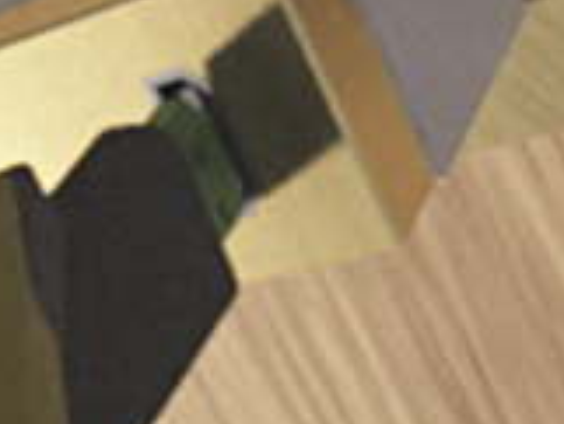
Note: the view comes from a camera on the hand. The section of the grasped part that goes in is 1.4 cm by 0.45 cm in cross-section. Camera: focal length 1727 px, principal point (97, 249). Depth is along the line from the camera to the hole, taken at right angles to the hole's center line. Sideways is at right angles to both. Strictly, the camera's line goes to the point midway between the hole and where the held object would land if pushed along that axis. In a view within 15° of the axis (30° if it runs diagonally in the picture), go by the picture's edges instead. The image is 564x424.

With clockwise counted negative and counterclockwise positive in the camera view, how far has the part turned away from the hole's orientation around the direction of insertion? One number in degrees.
-6°
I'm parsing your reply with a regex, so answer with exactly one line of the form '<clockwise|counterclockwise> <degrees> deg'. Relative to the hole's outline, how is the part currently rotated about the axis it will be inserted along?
clockwise 6 deg
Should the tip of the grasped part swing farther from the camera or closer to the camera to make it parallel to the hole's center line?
Farther
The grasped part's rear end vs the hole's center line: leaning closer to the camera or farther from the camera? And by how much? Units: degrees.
Farther, 7°
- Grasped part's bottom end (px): (208, 161)
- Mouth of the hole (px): (208, 144)
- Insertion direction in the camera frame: [0.38, -0.50, 0.78]
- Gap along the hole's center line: 2 mm
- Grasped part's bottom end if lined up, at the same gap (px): (201, 154)
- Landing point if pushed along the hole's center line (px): (215, 151)
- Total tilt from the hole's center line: 7°
